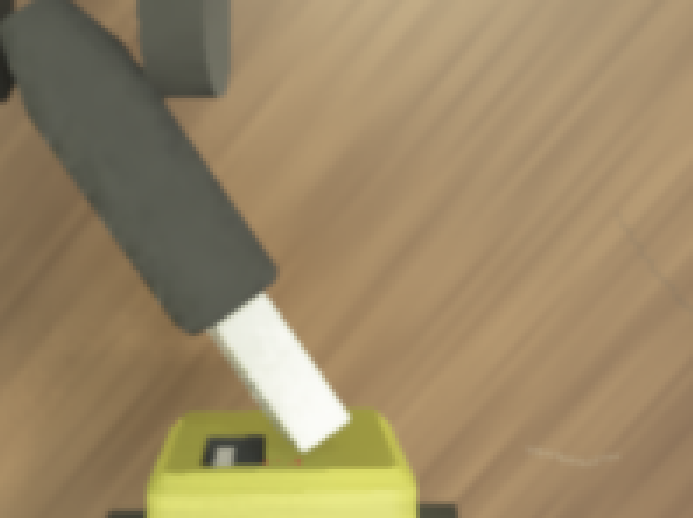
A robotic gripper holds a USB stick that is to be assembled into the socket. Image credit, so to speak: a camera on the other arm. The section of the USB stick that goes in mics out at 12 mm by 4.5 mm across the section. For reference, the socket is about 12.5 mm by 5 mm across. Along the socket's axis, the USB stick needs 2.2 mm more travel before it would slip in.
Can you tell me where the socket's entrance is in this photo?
[234, 449]

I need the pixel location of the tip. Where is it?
[313, 425]

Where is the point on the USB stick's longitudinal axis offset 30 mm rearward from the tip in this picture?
[93, 108]

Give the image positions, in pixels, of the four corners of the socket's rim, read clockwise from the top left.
[207, 435], [266, 434], [265, 465], [199, 466]

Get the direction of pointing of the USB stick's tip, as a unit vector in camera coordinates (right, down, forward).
[0.55, 0.82, 0.17]

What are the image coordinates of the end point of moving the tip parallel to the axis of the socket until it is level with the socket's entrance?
[313, 452]

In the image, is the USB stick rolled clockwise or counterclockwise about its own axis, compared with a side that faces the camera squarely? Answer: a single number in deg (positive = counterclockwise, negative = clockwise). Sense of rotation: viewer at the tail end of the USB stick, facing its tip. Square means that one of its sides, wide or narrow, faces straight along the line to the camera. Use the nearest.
4

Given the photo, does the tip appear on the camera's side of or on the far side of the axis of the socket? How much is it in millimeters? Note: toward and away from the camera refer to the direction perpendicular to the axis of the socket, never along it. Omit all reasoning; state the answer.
Camera's side, 2.0 mm

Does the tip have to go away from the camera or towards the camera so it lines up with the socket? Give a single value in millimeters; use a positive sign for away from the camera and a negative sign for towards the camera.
2.0

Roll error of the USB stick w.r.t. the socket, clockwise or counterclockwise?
Counterclockwise

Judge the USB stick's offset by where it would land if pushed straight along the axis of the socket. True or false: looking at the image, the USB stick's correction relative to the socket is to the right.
False

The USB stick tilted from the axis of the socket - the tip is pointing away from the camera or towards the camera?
Away

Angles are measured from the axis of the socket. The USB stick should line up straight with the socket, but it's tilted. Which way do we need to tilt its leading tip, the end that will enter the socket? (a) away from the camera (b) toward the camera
b
